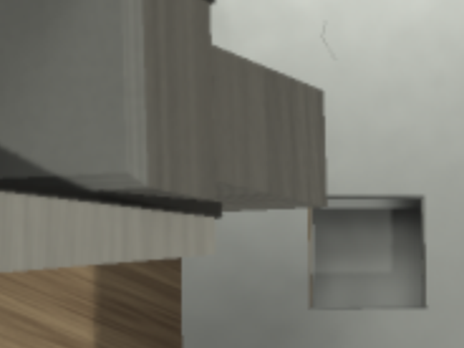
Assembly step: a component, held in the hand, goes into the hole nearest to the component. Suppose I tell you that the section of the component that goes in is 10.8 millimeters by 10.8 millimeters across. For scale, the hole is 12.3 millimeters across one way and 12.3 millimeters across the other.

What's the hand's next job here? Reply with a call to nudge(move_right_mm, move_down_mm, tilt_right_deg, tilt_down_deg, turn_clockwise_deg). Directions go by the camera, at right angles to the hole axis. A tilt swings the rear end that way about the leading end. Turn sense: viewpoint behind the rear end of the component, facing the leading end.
nudge(8.4, 3.9, 19, -6, 0)
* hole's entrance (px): (367, 252)
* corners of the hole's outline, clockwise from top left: (310, 198), (421, 198), (423, 305), (312, 307)
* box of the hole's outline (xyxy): [310, 198, 423, 307]
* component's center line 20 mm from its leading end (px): (172, 123)
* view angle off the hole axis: 9°
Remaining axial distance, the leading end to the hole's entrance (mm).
Can't tell exactly when looking along the axis: roughly 24 to 45 mm. A look from the side would settle it.
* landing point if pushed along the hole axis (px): (291, 215)
